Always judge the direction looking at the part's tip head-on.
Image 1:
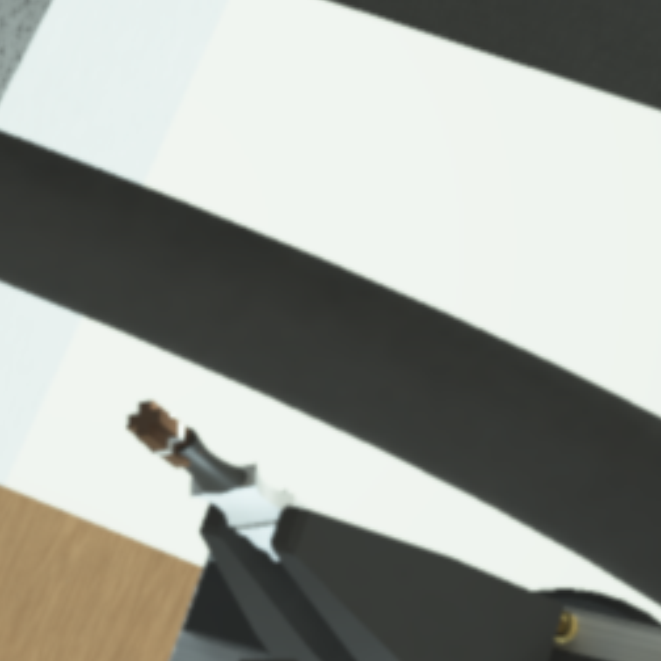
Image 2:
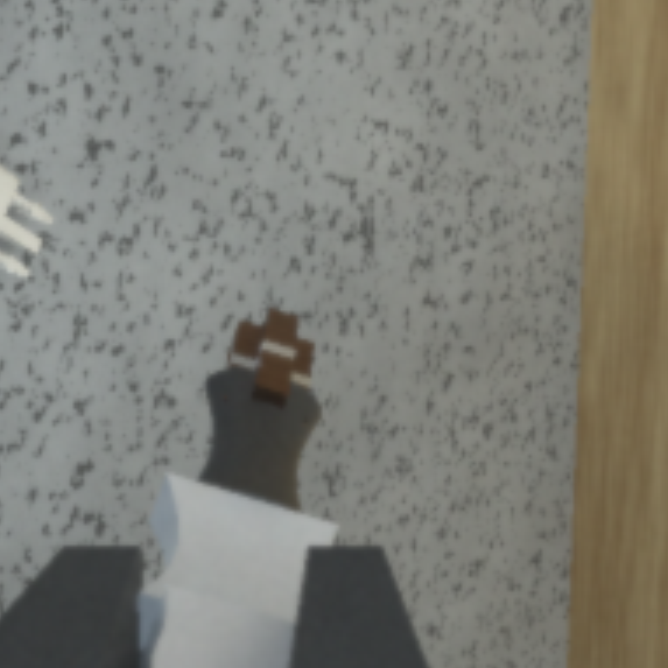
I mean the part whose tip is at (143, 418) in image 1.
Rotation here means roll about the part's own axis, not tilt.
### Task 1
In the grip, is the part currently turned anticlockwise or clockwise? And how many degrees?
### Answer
19° anticlockwise
